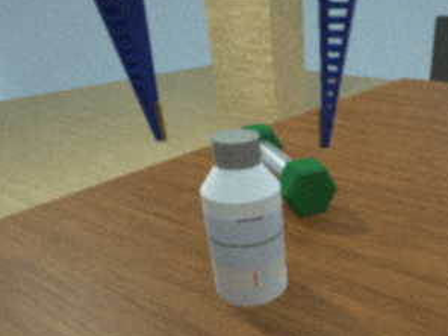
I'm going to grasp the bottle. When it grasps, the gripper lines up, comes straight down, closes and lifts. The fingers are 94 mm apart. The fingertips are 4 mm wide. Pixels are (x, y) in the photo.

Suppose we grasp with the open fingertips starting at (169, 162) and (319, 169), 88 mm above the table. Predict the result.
It's held firmly, and lifts cleanly.
